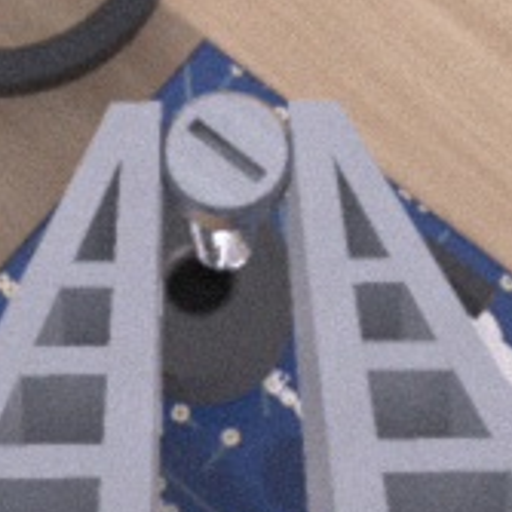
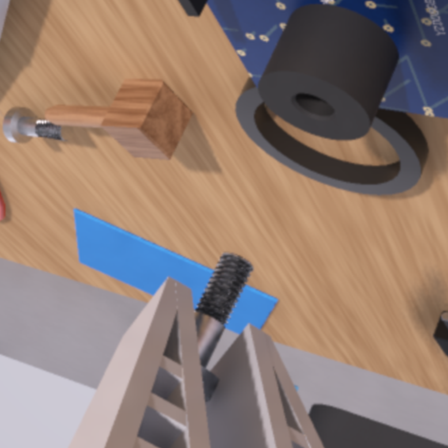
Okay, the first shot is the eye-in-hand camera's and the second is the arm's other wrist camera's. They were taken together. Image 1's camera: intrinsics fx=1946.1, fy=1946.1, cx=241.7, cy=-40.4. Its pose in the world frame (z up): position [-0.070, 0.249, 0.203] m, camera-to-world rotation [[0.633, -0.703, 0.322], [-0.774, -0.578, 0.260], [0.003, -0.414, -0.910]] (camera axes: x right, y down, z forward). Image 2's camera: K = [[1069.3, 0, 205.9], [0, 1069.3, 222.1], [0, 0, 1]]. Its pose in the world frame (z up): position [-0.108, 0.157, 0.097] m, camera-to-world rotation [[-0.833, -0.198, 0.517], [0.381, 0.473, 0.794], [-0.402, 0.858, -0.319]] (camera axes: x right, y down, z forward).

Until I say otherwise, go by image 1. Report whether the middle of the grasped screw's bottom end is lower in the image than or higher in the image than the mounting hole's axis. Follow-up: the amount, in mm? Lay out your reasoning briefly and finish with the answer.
Leading end at (223,240), mounting hole at (198,280)
Gap along the axis ≈ 28.3 mm
Pushed straight in, it lands at (225,326)
Its miss has a component of 46.2 px down in the image
Scale that way ≈ 10.57 px/mm
Offset = 46.2 / 10.57 = 4.4 mm
Answer: lower, 4.4 mm
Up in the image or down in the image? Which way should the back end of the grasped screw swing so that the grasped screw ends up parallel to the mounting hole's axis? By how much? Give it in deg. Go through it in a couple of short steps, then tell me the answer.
Leading end at (223,240)
10 mm back along its center line: (224,196)
If it were straight, that would be at (222,202)
The difference has a component of 5.8 px up in the image
At about 12.87 px/mm, that's 5.8 / 12.87 = 0.5 mm
Its back end leans asin(0.5 / 10) = 3° that way, so its leading end points down in the image
Answer: down, 3°
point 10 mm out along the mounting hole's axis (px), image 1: (196,250)
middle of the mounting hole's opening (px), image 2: (313,107)
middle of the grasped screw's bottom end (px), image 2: (238,260)
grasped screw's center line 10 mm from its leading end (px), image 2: (206,324)
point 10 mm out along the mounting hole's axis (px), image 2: (288,163)
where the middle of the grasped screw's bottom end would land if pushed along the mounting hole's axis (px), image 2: (314,91)
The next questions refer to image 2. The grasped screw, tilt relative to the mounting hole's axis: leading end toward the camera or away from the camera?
toward
